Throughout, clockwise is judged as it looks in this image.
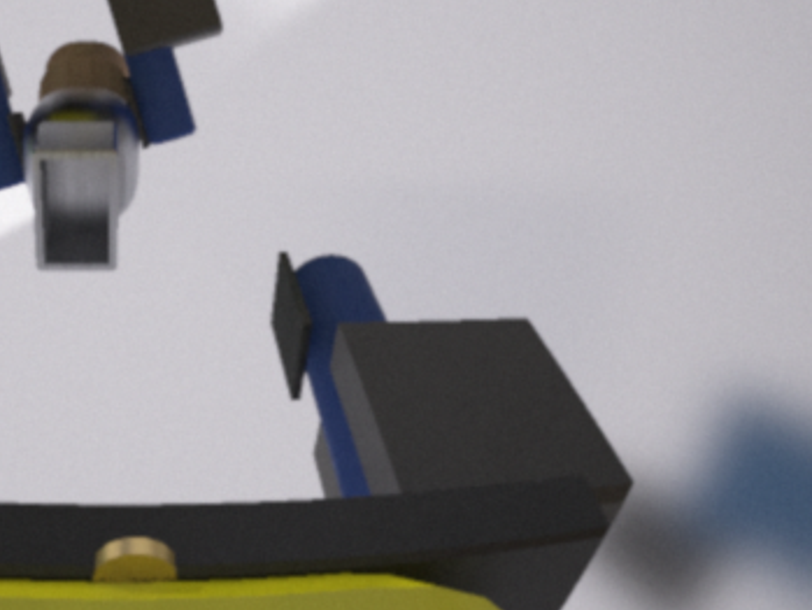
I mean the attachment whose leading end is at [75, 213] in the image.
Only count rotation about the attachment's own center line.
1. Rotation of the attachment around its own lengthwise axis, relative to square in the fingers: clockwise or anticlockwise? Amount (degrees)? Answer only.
18.5° clockwise
